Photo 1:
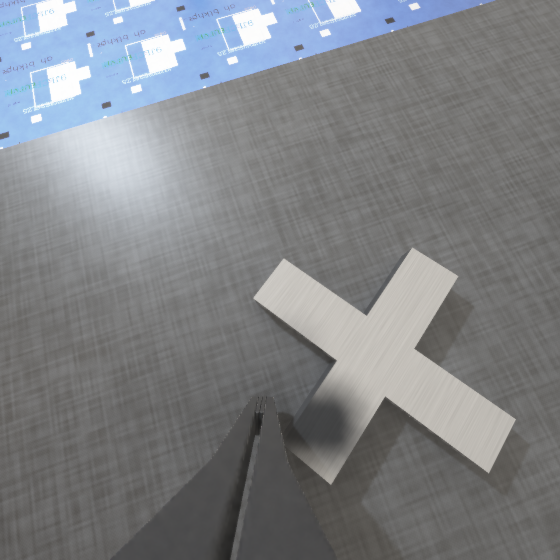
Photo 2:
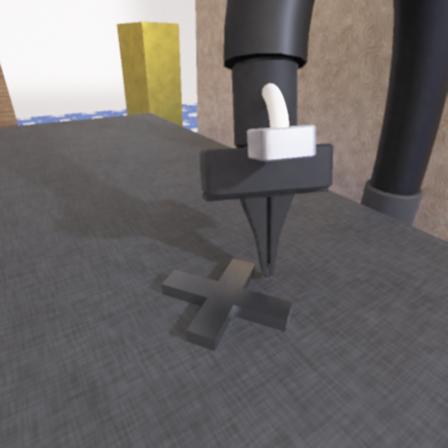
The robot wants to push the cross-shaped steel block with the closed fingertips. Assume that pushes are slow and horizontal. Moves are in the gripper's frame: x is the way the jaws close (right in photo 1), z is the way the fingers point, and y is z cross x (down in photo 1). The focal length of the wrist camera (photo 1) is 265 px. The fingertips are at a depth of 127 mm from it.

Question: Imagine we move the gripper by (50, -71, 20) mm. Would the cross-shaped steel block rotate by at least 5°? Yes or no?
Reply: Yes
